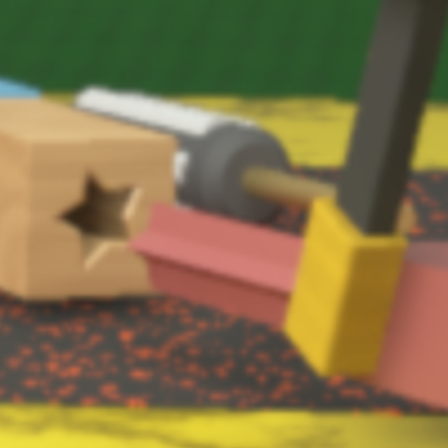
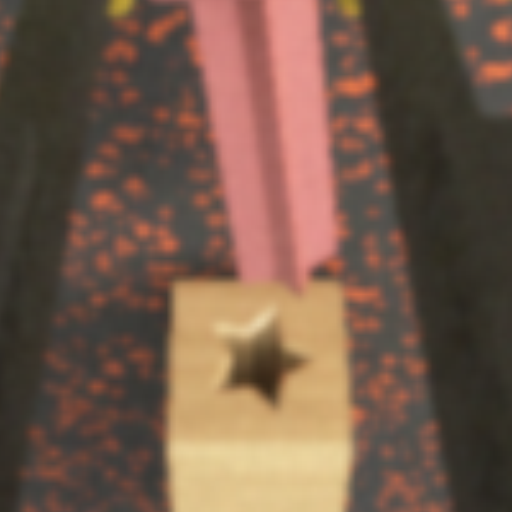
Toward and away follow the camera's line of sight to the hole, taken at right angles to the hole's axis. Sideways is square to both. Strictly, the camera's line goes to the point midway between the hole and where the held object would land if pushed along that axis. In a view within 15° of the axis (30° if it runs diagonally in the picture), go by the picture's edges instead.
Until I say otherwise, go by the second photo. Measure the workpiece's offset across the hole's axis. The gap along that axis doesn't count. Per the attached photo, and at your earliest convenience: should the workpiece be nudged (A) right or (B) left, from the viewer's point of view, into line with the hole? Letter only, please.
B
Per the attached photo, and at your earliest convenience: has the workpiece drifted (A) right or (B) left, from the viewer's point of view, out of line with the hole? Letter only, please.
A
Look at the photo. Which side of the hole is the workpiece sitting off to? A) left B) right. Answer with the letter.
B
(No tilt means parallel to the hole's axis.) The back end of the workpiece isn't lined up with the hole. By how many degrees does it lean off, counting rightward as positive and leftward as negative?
-5°
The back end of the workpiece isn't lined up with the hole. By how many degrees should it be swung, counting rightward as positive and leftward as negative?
+5°
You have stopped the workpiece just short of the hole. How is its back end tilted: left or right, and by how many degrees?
Left, 5°
